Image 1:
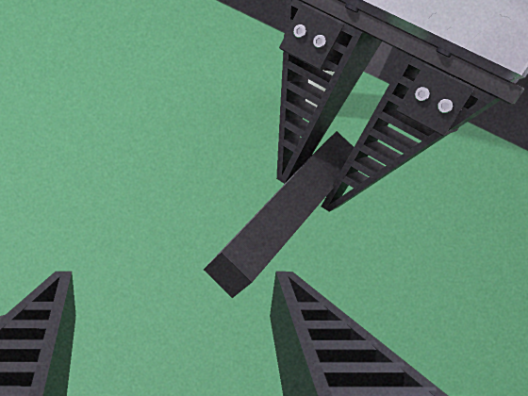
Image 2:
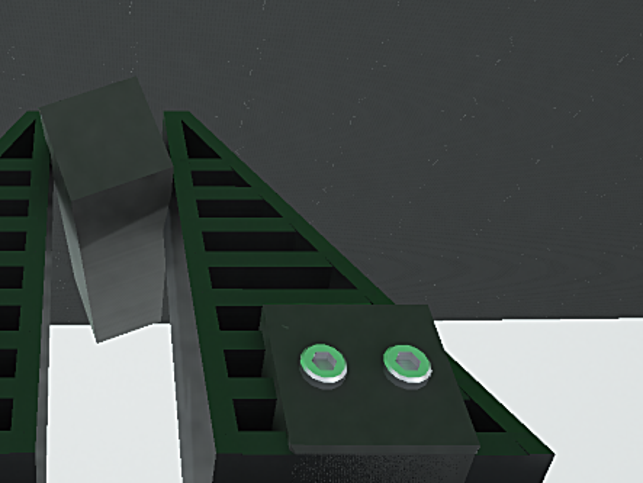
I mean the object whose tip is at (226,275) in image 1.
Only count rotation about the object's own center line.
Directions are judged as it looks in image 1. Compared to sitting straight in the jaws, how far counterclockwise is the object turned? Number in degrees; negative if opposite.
-19

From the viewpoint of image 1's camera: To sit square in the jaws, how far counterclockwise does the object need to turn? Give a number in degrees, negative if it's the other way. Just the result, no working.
19

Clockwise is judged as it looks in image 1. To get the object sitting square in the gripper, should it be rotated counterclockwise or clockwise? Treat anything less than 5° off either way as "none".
Counterclockwise

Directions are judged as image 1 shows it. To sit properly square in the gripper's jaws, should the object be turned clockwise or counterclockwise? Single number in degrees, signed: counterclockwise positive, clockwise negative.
19

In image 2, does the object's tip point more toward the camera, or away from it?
Away
